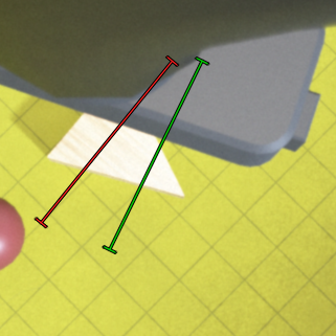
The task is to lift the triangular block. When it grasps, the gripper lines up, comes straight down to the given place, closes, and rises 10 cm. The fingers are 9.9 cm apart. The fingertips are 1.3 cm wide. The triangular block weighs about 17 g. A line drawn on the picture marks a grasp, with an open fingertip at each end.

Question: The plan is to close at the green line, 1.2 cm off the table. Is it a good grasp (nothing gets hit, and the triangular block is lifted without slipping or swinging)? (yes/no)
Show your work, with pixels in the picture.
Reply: Open fingertips: (109, 249) and (202, 60)
Way in: clear.
The fingers overlap it by 0.5 cm from their tips.
Width at the pads: 2.3 cm
Once gripped, the pads press on it about 25° from head-on.
Weight: about 17 g
Center of mass: (118, 143), 1.8 cm horizontally from the middle of where it's gripped
The pads can hold that.
Answer: yes
